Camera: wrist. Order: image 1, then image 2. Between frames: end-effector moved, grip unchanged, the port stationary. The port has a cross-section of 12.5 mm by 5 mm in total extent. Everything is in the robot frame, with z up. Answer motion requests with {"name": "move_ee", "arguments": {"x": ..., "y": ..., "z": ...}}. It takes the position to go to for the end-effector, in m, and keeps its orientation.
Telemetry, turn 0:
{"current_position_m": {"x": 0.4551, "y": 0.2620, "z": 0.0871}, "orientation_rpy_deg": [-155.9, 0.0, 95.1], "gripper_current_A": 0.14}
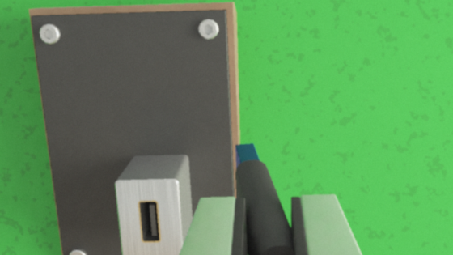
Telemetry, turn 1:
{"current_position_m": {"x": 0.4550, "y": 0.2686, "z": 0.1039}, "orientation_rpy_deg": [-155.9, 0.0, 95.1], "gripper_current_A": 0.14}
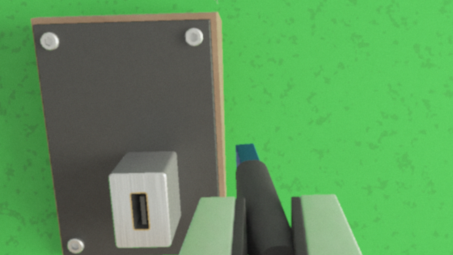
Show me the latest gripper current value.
0.14 A
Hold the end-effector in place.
{"name": "move_ee", "arguments": {"x": 0.4550, "y": 0.2686, "z": 0.1039}}
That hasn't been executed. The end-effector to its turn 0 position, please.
{"name": "move_ee", "arguments": {"x": 0.4551, "y": 0.2620, "z": 0.0871}}
